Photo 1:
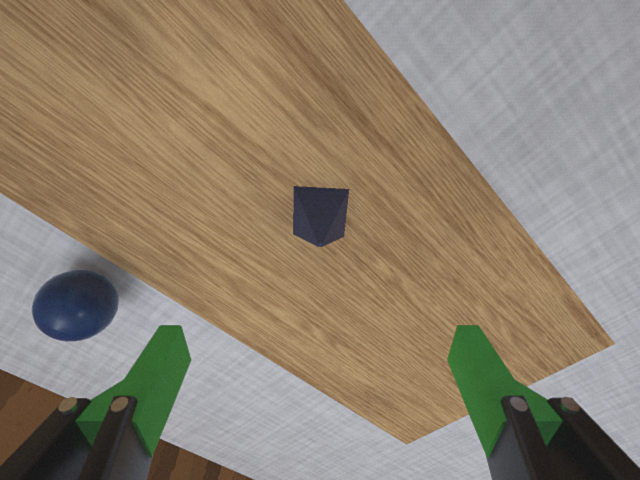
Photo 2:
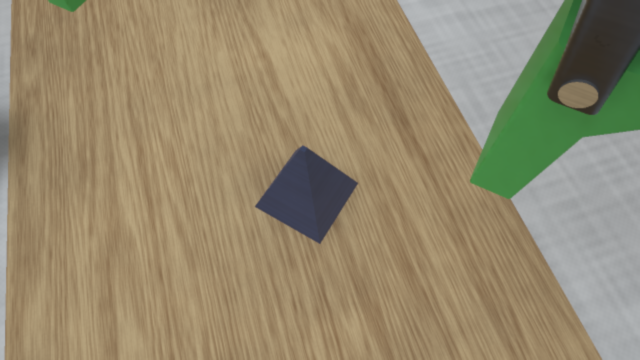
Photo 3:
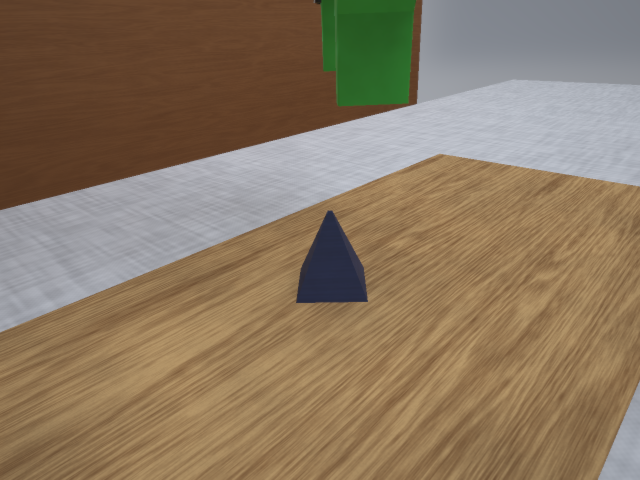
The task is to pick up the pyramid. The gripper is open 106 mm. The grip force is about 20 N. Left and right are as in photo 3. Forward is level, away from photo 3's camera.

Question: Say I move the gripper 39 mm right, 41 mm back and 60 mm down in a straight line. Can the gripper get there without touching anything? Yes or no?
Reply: Yes
